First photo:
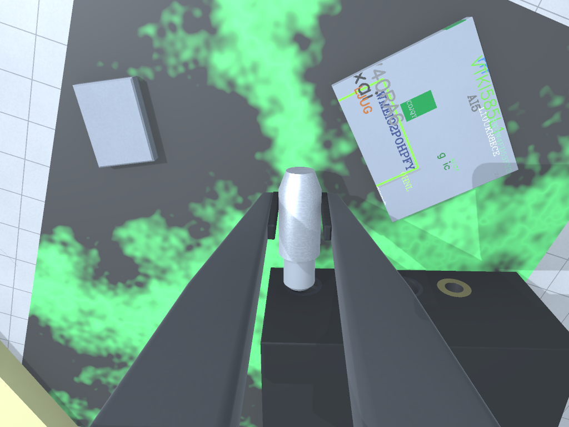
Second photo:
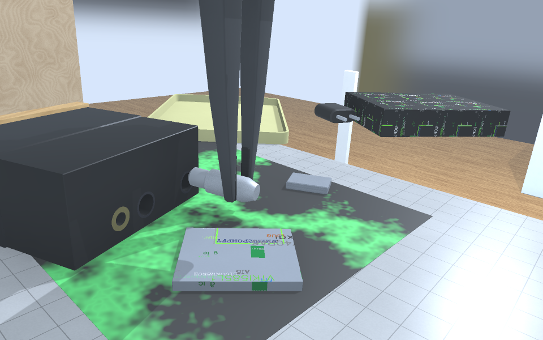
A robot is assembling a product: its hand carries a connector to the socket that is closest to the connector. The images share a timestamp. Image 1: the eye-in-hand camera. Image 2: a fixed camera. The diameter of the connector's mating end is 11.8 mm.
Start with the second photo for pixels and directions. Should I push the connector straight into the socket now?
Not yet. Tilt the connector's rear end 2° toward the top of the picture, pivoting on its tip. Shift the connector 4.5 mm toward the bottom of the picture. Then slide it straight in.
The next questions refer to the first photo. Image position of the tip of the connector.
x=299, y=285
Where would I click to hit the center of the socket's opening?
x=303, y=284
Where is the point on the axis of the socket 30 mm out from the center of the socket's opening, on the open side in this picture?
x=304, y=215
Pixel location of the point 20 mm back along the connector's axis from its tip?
x=299, y=237
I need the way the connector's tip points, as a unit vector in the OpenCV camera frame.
[0.00, 0.94, 0.35]
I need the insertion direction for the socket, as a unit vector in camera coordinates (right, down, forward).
[-0.01, 0.92, 0.40]
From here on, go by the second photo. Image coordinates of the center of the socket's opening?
x=187, y=182
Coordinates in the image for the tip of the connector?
x=191, y=175
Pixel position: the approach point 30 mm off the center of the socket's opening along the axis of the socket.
x=228, y=191
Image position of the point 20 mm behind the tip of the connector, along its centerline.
x=219, y=182
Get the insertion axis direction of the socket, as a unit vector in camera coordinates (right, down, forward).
[-0.92, -0.18, 0.35]
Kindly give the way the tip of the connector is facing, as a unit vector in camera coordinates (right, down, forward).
[-0.92, -0.22, 0.33]
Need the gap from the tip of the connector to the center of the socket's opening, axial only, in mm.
2.5
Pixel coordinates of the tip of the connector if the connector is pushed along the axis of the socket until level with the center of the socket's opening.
x=188, y=175
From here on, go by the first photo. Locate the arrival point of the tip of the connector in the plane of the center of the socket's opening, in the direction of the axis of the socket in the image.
x=299, y=290
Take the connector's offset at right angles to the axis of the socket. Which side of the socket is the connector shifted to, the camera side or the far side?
The camera side, 4.3 mm.
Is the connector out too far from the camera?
No
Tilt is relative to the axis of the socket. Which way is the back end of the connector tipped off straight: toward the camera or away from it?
The back end is tipped away from the camera.
